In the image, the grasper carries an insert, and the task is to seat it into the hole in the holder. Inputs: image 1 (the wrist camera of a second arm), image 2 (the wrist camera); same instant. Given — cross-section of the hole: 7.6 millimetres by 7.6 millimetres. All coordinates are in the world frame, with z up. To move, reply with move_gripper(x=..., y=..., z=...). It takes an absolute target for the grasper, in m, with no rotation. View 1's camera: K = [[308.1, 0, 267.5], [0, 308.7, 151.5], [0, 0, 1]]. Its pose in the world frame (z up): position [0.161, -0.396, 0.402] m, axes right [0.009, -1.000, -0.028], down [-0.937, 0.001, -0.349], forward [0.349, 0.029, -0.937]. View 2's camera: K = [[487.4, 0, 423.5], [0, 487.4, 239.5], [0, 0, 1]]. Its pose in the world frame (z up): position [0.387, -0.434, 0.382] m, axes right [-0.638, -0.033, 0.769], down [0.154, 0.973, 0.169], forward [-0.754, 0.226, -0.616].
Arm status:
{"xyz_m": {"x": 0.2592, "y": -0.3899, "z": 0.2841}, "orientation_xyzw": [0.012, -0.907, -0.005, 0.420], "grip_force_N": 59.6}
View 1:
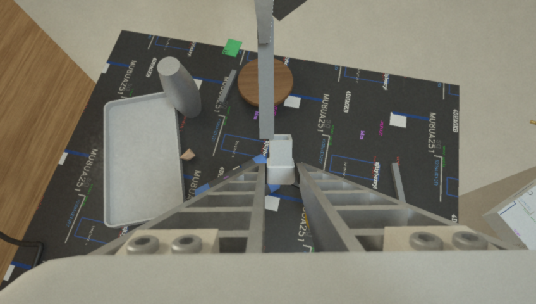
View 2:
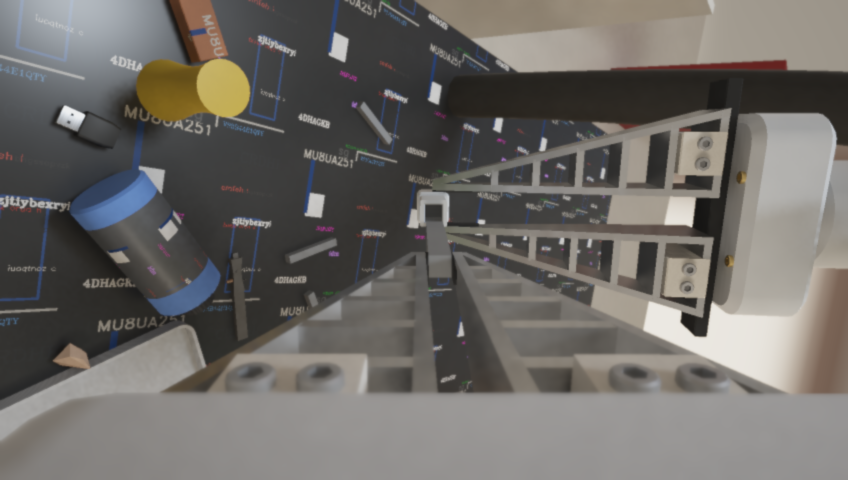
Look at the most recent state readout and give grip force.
59.6 N
